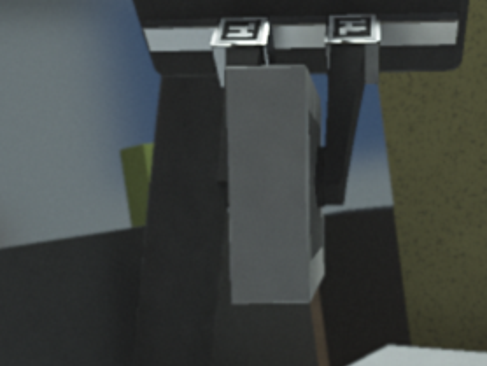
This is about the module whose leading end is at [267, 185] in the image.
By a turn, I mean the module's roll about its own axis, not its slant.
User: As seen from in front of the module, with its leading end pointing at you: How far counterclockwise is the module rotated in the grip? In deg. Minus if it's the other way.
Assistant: 0
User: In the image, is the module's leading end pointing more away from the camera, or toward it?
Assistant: Toward
